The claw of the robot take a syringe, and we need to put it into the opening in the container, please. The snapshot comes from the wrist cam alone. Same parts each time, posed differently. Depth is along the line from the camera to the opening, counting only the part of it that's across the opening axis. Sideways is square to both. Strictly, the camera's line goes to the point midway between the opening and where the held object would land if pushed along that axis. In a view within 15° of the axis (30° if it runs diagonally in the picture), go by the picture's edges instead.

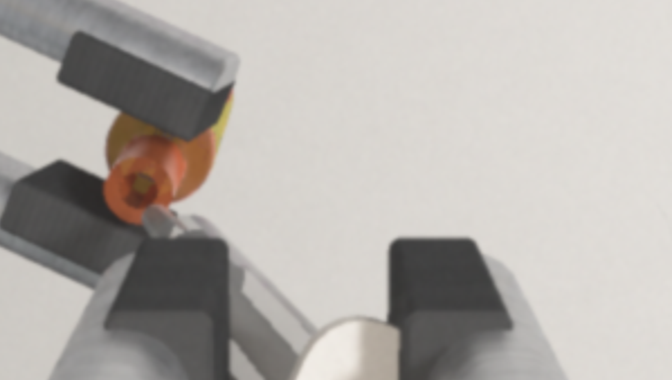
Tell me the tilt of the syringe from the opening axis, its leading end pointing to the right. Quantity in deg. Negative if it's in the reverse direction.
-16
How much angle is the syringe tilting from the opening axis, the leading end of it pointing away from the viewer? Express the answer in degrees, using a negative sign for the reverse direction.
+9

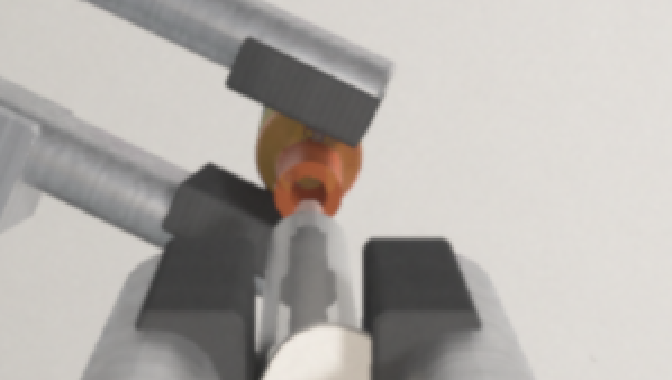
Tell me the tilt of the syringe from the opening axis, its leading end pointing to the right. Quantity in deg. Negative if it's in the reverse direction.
0
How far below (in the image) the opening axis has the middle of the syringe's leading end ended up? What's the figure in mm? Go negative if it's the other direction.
0.0
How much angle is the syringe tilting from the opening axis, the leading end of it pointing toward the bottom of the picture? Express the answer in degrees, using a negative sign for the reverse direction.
0

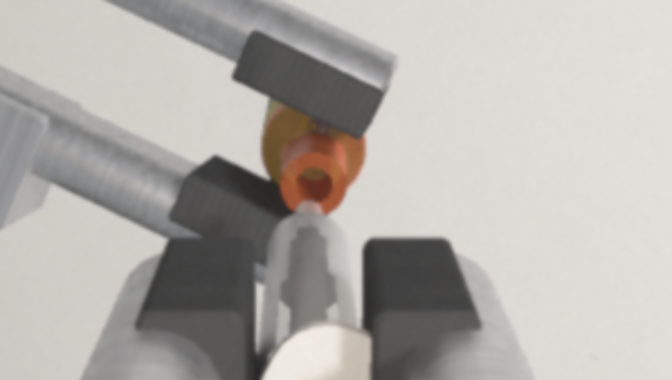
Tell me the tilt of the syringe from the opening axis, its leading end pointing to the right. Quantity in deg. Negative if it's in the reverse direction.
0
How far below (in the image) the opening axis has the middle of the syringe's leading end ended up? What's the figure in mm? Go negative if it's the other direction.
+1.0
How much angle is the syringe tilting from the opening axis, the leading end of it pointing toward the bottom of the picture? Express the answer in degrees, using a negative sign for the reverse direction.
0

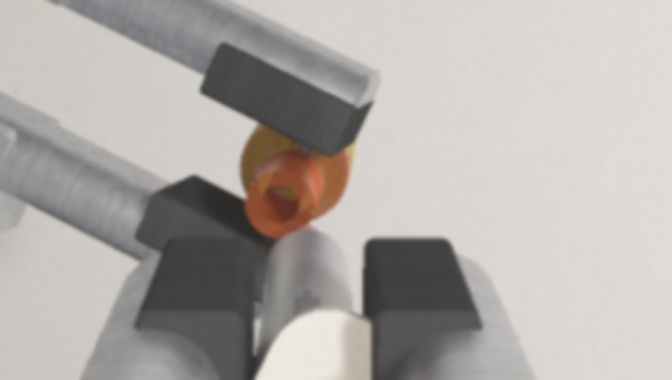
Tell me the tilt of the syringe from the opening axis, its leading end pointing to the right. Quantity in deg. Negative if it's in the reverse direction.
-4
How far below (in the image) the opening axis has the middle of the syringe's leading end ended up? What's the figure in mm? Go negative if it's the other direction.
+4.3
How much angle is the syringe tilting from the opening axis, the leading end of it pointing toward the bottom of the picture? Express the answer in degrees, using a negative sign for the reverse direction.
+2
